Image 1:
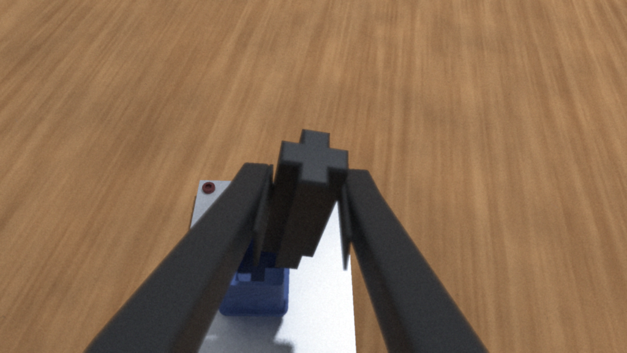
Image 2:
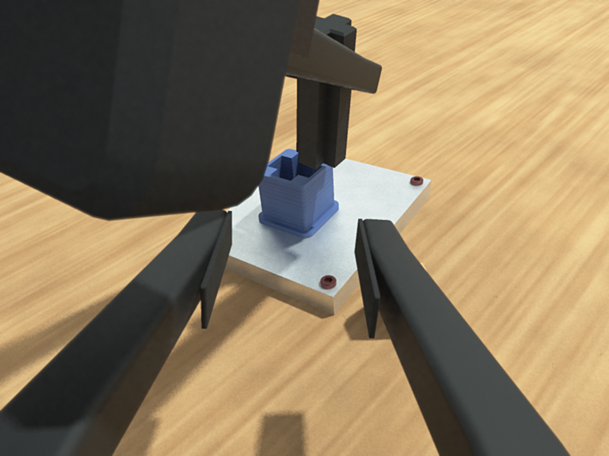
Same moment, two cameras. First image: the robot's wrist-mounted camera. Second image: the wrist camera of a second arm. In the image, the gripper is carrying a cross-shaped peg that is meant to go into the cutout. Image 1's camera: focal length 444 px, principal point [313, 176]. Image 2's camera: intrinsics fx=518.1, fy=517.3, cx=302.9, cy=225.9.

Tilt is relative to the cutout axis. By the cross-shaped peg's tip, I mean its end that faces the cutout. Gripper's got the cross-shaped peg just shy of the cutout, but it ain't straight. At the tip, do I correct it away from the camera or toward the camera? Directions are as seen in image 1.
Toward
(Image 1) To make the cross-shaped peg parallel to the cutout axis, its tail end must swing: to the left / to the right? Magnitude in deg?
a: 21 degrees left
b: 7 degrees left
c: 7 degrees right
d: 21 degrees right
b
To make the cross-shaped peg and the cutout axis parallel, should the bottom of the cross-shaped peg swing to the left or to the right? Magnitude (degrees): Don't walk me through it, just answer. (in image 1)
right, 7 degrees
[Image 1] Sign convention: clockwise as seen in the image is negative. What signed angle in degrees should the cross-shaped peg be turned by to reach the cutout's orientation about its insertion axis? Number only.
2
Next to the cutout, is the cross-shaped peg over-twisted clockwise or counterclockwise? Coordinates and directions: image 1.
clockwise
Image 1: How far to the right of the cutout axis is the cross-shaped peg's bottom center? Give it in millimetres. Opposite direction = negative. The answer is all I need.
13.9
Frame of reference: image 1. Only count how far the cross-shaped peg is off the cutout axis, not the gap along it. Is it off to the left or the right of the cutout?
right
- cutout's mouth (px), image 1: [252, 255]
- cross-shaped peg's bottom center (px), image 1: [287, 245]
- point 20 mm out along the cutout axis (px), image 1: [248, 228]
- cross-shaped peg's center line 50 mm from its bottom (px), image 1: [311, 167]
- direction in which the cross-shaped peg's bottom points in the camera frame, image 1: [-0.18, 0.57, 0.80]
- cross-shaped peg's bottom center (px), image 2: [320, 156]
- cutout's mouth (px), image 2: [294, 166]
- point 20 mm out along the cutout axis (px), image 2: [290, 124]
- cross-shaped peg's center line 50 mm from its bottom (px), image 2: [326, 40]
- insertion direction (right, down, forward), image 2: [0.07, 0.80, 0.59]
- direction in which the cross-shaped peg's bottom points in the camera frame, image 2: [-0.02, 0.74, 0.68]
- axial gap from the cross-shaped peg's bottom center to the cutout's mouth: 8.2 mm
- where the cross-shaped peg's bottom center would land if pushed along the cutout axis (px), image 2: [321, 173]
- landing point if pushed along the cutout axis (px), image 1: [287, 255]
